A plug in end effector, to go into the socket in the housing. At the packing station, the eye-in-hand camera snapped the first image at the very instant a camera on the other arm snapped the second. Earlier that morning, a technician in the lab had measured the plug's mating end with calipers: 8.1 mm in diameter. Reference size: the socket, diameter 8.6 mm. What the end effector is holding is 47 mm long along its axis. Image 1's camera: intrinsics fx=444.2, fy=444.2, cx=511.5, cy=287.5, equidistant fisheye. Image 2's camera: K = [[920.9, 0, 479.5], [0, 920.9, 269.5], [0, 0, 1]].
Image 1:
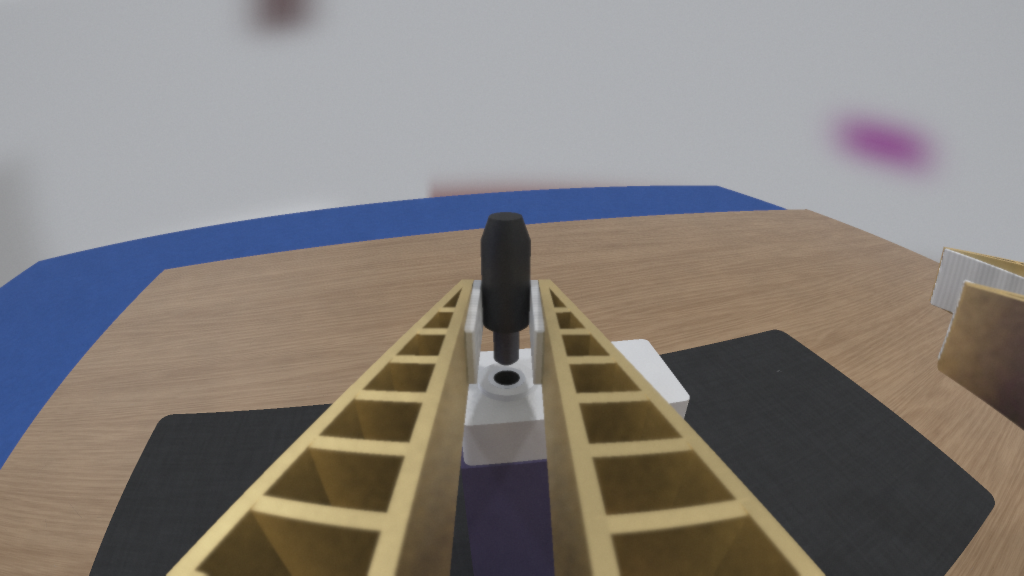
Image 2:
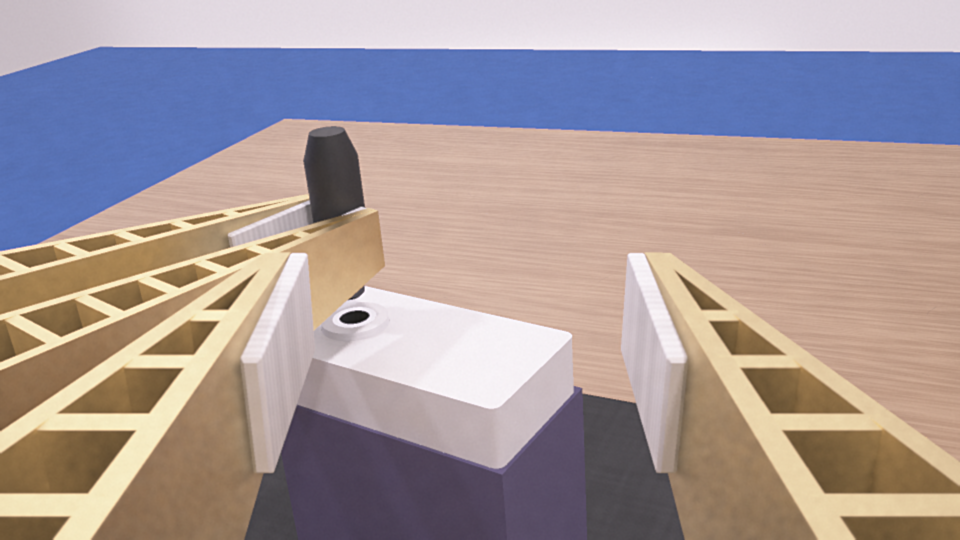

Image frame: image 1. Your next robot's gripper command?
It's lined up and straight, so push it straight in.
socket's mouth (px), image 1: [506, 377]
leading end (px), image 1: [506, 360]
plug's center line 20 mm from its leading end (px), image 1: [506, 303]
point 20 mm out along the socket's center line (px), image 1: [506, 323]
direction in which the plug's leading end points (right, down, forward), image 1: [0.00, 0.91, 0.40]
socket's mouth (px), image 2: [354, 317]
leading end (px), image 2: [351, 295]
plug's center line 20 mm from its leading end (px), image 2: [341, 228]
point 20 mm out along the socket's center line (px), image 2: [344, 251]
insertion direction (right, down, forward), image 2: [0.07, 0.91, 0.42]
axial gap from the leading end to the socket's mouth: 6.7 mm
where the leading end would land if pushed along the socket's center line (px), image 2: [354, 317]
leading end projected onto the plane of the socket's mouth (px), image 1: [506, 377]
